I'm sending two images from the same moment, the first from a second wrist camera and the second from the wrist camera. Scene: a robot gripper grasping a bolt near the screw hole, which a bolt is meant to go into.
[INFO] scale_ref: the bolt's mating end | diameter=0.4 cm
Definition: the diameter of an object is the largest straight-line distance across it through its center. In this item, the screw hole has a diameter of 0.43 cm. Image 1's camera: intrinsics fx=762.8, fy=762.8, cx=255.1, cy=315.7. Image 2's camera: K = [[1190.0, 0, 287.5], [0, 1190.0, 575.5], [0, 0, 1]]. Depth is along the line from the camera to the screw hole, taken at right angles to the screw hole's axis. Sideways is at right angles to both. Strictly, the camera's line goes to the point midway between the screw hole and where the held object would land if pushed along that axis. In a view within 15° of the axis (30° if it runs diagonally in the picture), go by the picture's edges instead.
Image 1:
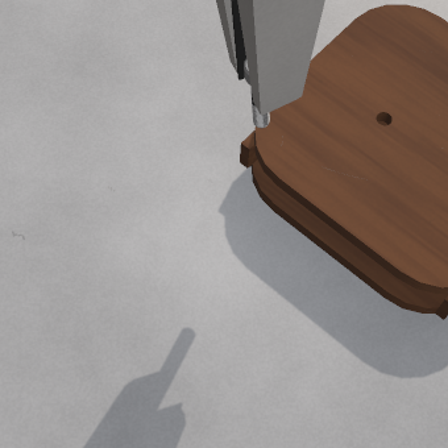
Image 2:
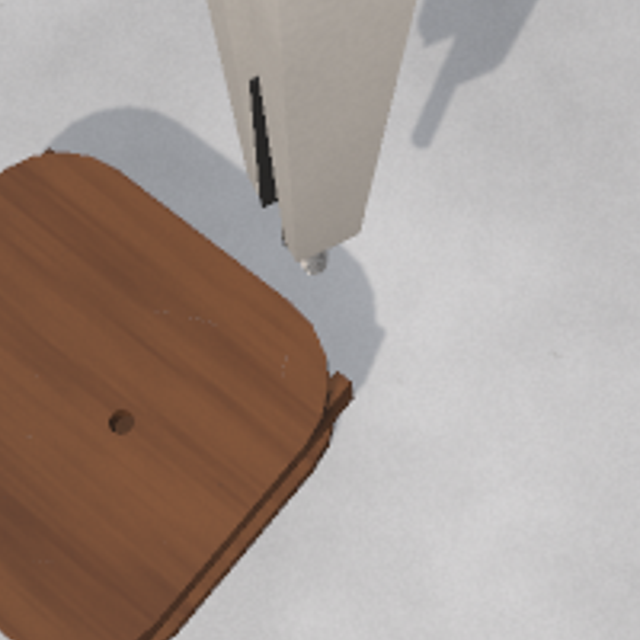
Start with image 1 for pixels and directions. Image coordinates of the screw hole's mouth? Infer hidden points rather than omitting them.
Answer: (384, 118)
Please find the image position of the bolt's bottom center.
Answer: (261, 120)
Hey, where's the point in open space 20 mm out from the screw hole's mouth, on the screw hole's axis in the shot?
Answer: (402, 68)
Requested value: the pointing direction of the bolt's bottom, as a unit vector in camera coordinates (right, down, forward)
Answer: [0.03, 0.26, 0.96]
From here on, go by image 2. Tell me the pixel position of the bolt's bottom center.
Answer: (314, 263)
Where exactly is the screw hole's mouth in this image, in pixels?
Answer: (121, 422)
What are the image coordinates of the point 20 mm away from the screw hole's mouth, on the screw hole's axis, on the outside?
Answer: (87, 385)
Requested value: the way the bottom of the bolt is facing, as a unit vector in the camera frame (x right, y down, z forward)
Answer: [0.03, 0.26, 0.96]
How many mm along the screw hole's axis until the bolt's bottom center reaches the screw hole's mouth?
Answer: 20.3 mm
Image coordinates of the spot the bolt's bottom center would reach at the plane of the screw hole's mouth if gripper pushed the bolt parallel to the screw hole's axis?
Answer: (326, 313)
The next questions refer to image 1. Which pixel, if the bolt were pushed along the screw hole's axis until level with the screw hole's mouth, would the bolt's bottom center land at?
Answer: (255, 169)
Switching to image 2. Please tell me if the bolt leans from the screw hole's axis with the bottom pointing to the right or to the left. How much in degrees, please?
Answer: Can't tell exactly from this view: somewhere between 16.0° left and 16.0° right. I'd look again from closer, or from another side.
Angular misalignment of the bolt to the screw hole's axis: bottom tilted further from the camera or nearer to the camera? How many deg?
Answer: Can't tell exactly from this view: probably between 20.0° nearer and 12.0° further. I'd look again from closer, or from another side.
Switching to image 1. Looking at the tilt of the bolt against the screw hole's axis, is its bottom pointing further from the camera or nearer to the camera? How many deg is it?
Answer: Hard to tell from this view: somewhere between 4.0° further and 36.0° further. I'd look again from closer, or from another side.
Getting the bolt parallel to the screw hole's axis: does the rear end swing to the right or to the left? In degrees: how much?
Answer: Can't tell exactly from this view: probably between 5.0° left and 27.0° right. A closer look or another angle would help.
